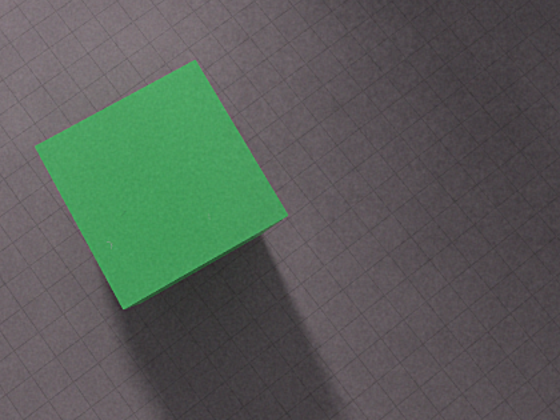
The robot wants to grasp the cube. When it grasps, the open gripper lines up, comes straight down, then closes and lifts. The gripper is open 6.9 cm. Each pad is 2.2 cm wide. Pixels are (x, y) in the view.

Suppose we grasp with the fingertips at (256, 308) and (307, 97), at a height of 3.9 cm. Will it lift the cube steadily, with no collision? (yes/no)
no
